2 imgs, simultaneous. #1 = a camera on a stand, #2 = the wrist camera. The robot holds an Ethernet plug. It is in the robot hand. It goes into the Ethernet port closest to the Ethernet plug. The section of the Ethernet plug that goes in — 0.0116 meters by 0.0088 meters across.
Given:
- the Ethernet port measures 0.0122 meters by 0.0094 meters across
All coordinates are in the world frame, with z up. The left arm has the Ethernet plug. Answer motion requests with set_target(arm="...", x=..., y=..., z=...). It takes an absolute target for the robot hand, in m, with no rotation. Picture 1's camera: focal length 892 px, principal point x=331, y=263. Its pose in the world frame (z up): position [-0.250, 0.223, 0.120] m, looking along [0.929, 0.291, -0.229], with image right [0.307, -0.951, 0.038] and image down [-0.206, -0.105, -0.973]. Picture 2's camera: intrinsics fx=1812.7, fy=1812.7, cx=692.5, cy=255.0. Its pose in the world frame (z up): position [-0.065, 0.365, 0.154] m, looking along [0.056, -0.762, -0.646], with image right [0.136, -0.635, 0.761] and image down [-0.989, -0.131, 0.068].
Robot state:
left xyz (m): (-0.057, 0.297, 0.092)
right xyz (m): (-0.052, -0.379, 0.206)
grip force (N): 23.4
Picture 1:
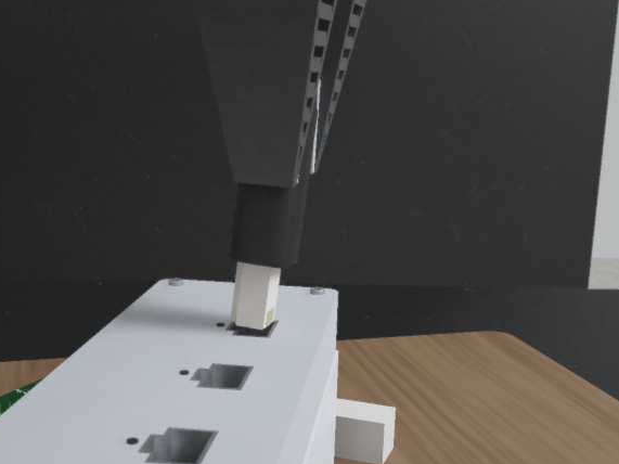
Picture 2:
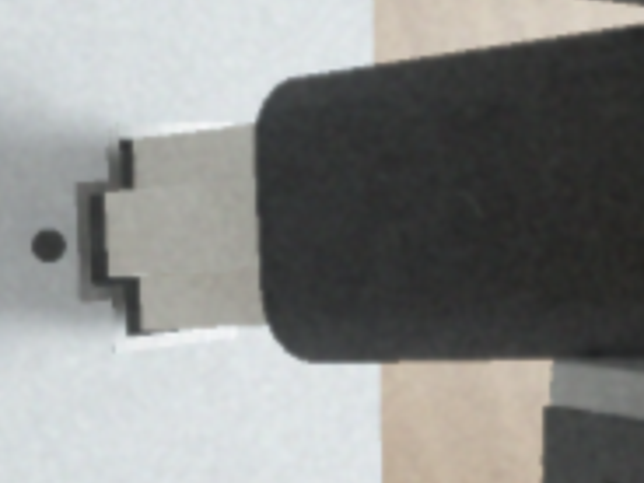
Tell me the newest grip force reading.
23.4 N
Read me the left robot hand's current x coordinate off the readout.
-0.057 m
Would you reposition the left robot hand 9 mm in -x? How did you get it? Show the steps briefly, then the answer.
Now at (-0.057, 0.297, 0.092)
Move by (-0.009, 0.000, 0.000)
x: -0.057 - 0.009 = -0.066
y: 0.297 + 0.000 = 0.297
z: 0.092 + 0.000 = 0.092
=> set_target(arm="left", x=-0.066, y=0.297, z=0.092)
